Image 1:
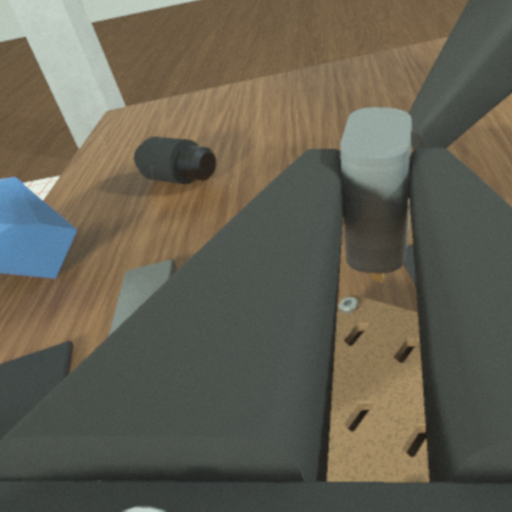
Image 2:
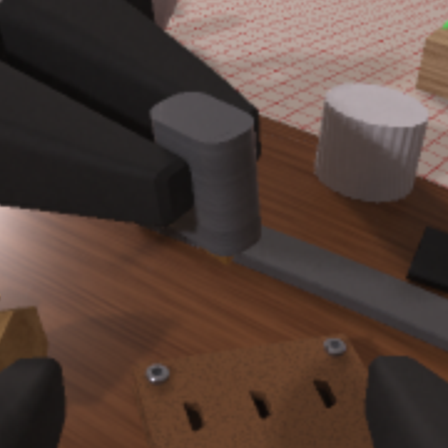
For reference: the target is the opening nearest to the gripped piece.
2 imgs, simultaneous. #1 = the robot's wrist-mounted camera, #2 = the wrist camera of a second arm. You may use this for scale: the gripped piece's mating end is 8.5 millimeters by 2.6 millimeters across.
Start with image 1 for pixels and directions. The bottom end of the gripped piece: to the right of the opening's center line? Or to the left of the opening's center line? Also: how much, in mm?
0.1 mm left
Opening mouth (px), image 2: [195, 415]
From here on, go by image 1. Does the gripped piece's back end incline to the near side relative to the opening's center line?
Yes
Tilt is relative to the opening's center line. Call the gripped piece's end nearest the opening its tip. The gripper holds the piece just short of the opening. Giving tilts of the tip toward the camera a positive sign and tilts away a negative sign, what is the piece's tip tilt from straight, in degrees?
-4°
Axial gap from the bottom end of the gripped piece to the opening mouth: 48.3 mm
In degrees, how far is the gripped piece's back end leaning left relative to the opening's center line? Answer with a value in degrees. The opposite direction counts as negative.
-9
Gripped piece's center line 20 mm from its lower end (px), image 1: [377, 184]
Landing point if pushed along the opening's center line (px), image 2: [205, 420]
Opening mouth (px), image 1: [416, 438]
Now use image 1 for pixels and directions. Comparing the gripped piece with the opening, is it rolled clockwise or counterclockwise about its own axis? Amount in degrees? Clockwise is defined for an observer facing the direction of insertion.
26 degrees counterclockwise
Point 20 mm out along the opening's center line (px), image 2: [198, 353]
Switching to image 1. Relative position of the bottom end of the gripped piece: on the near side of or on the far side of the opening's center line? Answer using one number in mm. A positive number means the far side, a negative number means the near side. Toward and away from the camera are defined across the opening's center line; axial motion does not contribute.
3.1
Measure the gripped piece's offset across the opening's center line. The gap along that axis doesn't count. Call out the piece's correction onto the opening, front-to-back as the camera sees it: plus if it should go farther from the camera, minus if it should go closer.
-3.1 mm
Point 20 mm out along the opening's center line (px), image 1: [403, 379]
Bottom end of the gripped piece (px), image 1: [378, 269]
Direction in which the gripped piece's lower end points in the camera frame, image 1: [0.02, 0.83, 0.56]
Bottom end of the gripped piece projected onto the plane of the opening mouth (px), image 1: [413, 428]
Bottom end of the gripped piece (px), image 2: [218, 253]
